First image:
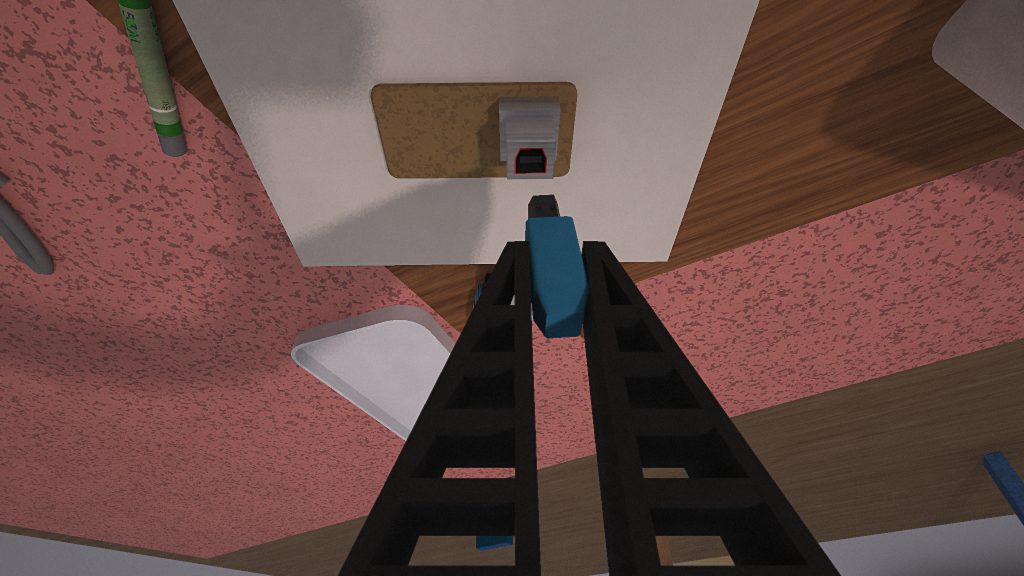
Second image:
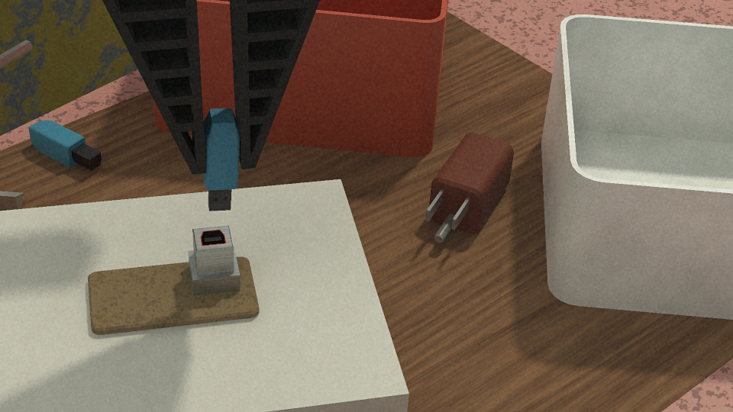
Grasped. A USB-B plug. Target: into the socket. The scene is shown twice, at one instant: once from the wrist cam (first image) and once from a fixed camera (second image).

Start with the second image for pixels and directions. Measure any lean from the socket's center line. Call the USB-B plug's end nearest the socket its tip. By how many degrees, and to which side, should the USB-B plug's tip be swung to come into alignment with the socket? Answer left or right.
3 degrees, right
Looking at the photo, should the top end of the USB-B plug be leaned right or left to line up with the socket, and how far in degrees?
Left, 3°
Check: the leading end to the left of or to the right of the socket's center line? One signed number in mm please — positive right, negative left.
2.7
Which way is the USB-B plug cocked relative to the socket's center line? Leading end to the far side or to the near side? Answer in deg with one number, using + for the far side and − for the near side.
0
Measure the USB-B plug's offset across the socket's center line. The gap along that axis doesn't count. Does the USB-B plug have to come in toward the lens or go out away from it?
out
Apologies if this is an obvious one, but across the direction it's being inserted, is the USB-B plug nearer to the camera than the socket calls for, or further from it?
nearer
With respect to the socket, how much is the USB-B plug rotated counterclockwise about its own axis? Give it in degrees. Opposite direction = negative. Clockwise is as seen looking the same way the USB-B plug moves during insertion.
0
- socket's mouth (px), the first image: (530, 161)
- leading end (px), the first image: (542, 205)
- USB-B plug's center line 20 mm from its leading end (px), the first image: (551, 257)
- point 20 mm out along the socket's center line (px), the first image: (533, 205)
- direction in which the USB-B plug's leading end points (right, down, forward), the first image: [-0.07, -0.76, 0.65]
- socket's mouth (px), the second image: (212, 237)
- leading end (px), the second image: (218, 205)
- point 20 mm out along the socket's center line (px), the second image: (211, 197)
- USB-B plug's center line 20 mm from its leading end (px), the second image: (220, 162)
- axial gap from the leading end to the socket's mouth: 17.5 mm
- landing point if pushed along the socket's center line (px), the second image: (220, 240)
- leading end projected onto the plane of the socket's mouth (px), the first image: (539, 167)
